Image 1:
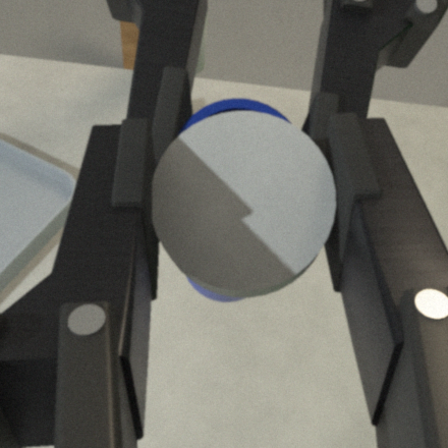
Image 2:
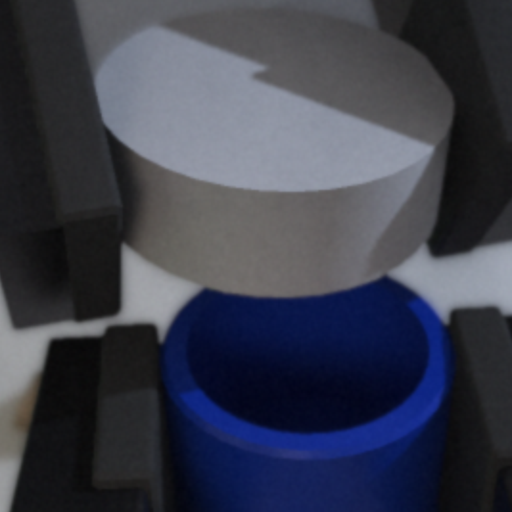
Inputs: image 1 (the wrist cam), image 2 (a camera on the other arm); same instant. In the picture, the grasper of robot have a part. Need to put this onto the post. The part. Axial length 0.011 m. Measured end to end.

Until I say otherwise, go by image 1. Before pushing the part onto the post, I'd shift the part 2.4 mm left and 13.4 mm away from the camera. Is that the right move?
No. Tilt the part's back end 3° right, pivoting on its leading end. Then make that move, and guide it straight on.
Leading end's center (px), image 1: (243, 212)
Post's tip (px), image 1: (239, 158)
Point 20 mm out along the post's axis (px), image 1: (243, 121)
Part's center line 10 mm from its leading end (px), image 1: (242, 198)
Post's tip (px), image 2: (307, 346)
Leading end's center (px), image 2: (270, 194)
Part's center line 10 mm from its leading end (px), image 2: (274, 100)
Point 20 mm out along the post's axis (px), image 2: (309, 164)
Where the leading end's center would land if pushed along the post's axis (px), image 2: (271, 258)
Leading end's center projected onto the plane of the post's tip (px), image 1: (241, 221)
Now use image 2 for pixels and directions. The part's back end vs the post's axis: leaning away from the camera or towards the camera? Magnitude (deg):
Away, 1°
